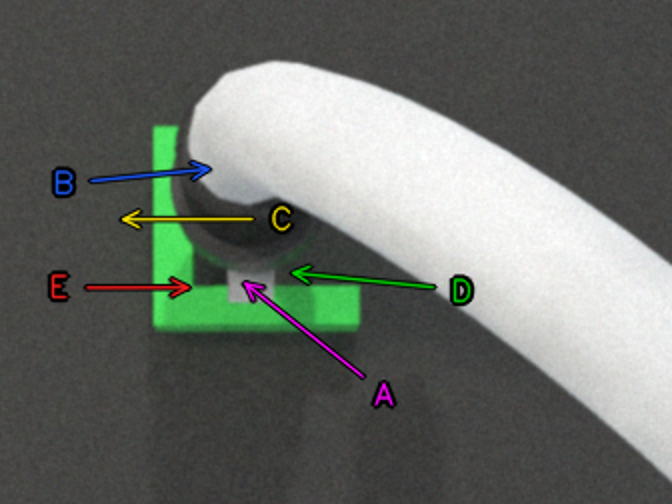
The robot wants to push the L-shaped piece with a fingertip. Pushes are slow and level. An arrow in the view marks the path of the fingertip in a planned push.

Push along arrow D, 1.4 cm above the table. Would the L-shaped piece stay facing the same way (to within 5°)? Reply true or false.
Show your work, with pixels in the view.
The push goes from (433, 287) to (293, 272).
In the view, it goes mostly left.
The center of mass is at (220, 266).
The push's line passes through the center of mass.
Pushing left, through the center of mass, slides it with almost no turn.
Answer: true
